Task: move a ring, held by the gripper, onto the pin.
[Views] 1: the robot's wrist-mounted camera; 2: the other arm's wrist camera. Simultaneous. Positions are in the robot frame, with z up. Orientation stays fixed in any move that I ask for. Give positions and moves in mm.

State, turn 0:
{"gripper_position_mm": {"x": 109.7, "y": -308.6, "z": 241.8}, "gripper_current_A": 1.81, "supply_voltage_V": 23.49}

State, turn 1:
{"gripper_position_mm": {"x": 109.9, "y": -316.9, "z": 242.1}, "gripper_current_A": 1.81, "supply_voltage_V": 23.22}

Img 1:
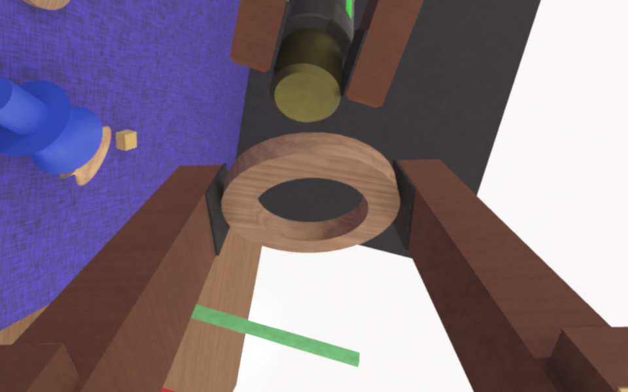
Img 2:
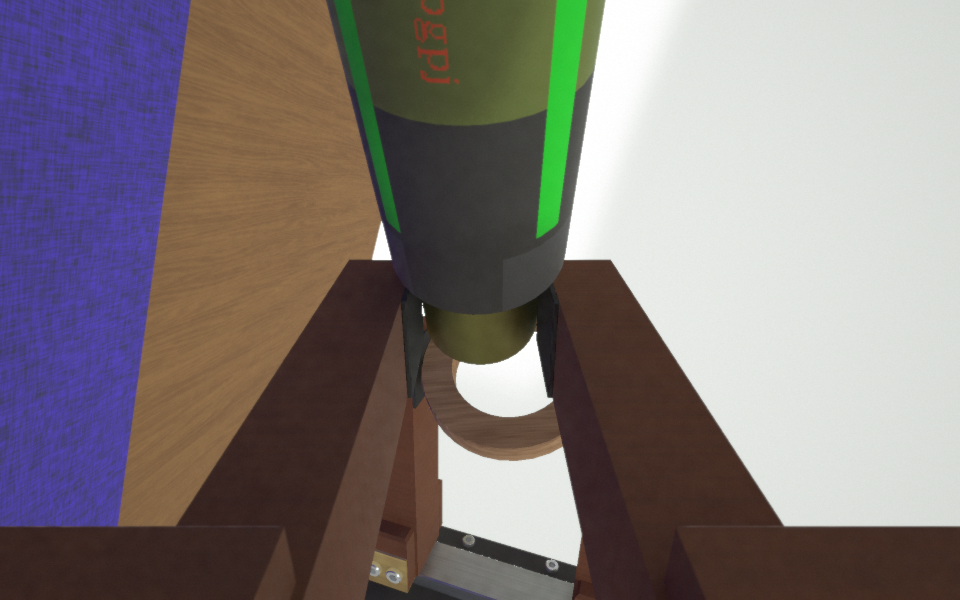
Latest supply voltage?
23.22 V
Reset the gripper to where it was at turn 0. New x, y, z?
{"x": 109.7, "y": -308.6, "z": 241.8}
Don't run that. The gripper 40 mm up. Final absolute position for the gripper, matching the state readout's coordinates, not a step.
{"x": 109.9, "y": -316.9, "z": 282.1}
